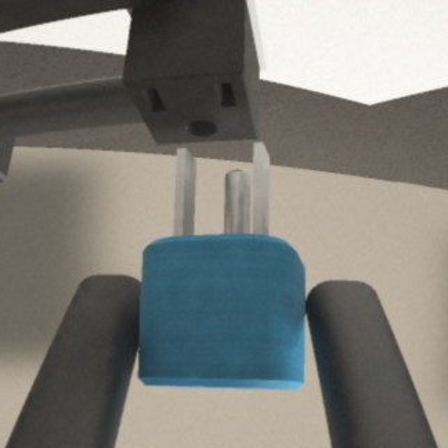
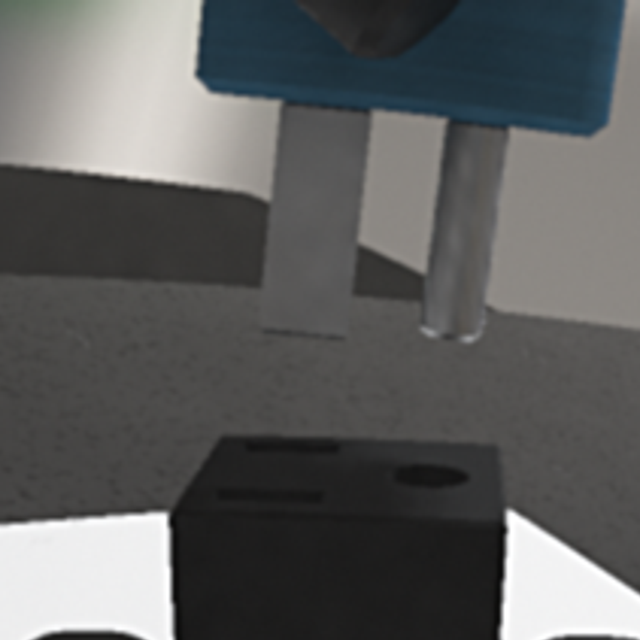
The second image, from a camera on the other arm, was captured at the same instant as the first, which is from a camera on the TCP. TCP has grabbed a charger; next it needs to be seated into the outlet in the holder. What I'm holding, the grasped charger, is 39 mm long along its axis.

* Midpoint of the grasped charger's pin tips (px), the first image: [230, 161]
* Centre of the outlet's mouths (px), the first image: [195, 112]
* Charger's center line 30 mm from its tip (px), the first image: [226, 333]
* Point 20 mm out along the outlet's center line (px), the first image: [189, 213]
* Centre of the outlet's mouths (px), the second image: [348, 472]
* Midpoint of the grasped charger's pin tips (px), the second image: [373, 326]
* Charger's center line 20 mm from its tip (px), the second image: [404, 67]
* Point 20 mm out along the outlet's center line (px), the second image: [353, 201]
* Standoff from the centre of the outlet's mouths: 9.9 mm
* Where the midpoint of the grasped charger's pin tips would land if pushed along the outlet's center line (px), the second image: [370, 449]
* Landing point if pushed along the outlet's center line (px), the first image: [232, 113]
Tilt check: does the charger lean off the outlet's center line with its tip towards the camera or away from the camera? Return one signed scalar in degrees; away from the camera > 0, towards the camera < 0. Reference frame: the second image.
+0.8
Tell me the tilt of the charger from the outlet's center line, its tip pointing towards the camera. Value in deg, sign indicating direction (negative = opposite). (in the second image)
-0.8
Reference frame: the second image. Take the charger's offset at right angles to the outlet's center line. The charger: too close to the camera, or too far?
Too far
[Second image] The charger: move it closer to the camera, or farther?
Closer
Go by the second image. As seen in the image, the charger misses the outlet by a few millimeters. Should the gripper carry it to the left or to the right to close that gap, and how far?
To the left, 1.6 mm
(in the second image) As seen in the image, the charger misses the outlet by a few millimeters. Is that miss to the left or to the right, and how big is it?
To the right, 1.6 mm
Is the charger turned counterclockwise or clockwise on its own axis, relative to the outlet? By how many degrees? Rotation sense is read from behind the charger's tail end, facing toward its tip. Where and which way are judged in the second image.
Counterclockwise, 4.4 degrees
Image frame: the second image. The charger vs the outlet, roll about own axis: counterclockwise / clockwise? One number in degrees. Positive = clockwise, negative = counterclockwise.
-4.4
